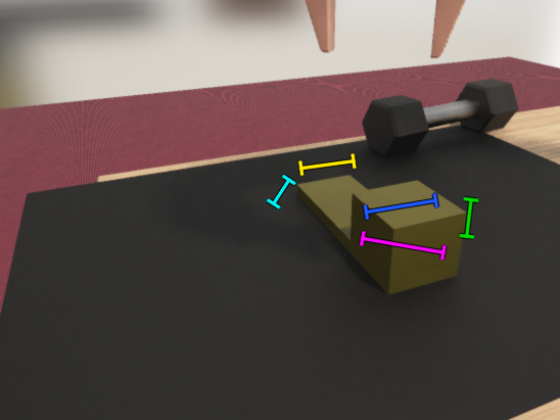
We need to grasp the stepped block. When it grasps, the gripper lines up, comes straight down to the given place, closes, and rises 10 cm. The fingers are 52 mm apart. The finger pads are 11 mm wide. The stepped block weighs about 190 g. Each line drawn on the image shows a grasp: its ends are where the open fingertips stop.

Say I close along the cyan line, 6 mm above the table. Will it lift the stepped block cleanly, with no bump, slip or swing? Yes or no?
No
